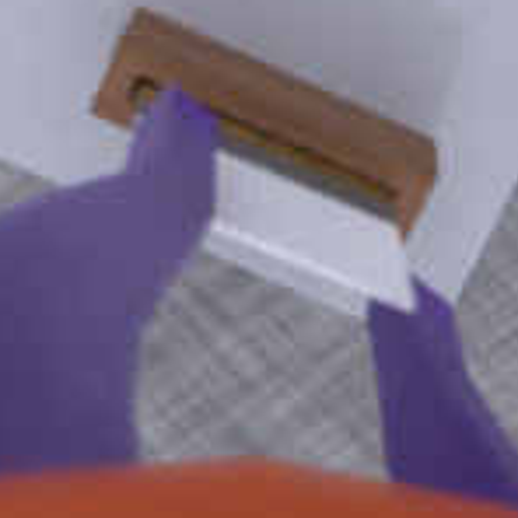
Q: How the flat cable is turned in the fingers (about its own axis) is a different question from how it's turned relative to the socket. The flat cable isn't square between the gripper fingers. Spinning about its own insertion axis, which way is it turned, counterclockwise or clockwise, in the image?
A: counterclockwise

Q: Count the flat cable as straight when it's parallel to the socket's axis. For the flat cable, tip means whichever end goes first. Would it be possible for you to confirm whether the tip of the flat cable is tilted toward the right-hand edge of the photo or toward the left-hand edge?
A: It is tilted toward the left-hand edge.

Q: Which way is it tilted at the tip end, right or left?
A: left

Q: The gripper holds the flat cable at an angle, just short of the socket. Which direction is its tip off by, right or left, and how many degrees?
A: Left, 4 degrees
